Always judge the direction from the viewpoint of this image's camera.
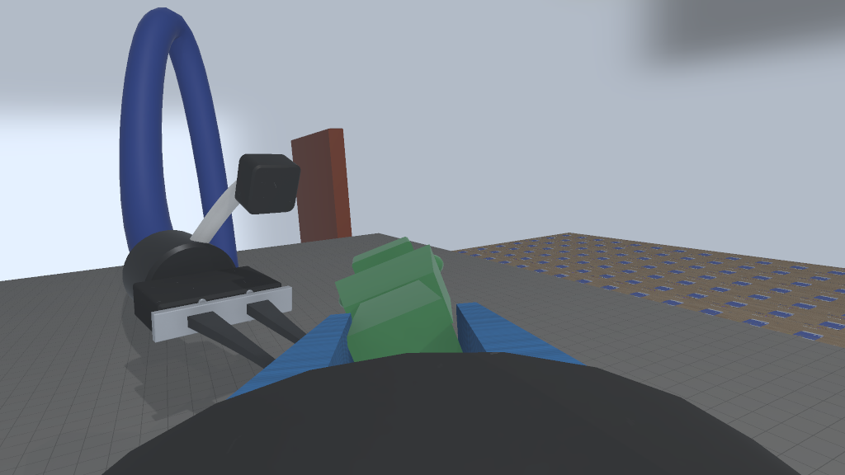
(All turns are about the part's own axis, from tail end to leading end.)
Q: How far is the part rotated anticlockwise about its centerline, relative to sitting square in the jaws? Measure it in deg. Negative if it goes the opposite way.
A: 16.9
